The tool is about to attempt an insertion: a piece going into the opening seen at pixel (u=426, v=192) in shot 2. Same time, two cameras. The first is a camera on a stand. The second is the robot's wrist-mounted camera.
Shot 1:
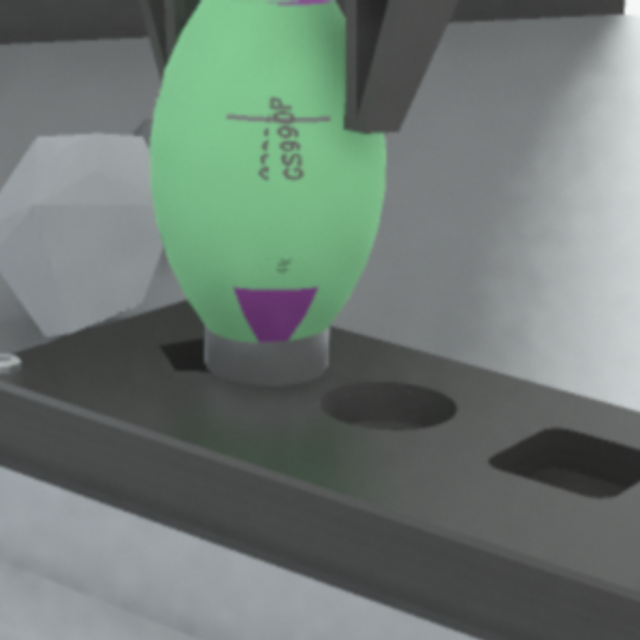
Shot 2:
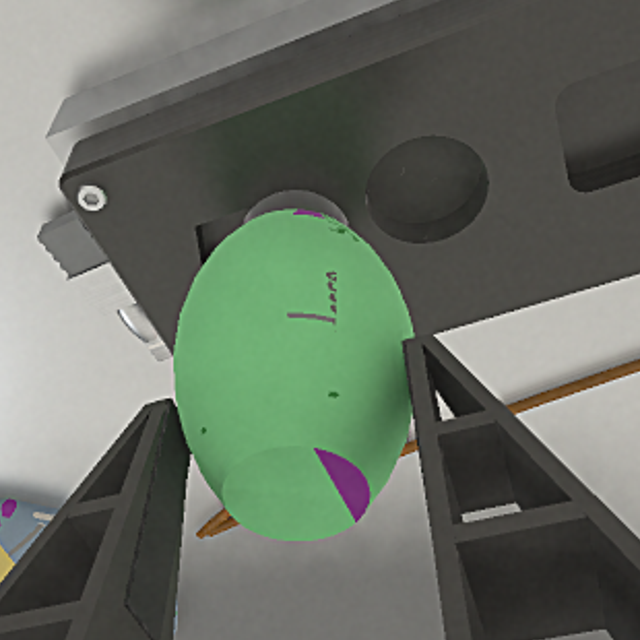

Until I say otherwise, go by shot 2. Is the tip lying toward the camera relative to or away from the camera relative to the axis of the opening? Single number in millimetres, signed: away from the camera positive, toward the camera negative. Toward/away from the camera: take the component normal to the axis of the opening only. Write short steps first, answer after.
Shot 2: tip at [295, 235], opening at [426, 192]
Shot 1: tip at [266, 366], opening at [388, 405]
Let g be the gap along the axis, d the offset away from shot 2's camera, and s the offset to the right in shot 2
s ≈ -25.7 mm
In shot 2 it looks 0.9 mm out along the axis: 0.53 g + 0.84 d + 0.13 s = 0.9
In shot 1 it looks 5.6 mm out along the axis: 0.94 g - 0.24 d - 0.25 s = 5.6
Solving: g = 0.4 mm, d = 4.8 mm
Answer: 4.8
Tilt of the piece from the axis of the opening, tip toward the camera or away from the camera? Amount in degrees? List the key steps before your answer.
Tip at [295, 235]
50 mm back along its center line: [296, 428]
If it were straight, that would be at [300, 428]
The difference has a component of 0.7 px toward the camera
At about 4.73 px/mm, that's 0.7 / 4.73 = 0.1 mm
Its tail end leans asin(0.1 / 50) = 0° that way
Answer: 0°
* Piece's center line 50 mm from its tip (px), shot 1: [270, 74]
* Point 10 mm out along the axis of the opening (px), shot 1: [391, 348]
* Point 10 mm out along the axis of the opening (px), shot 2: [434, 221]
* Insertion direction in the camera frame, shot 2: [-0.03, -0.65, 0.76]
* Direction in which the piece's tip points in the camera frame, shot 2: [-0.02, -0.65, 0.76]
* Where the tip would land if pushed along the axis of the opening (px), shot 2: [295, 234]
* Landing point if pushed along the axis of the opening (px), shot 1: [266, 368]
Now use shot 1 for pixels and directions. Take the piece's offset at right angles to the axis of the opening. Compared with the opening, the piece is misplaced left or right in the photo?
Left
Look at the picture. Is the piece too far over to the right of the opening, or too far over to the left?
left
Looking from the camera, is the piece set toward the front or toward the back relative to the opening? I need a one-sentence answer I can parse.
It is set toward the back.
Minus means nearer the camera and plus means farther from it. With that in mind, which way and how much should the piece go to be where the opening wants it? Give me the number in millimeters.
-16.0 mm
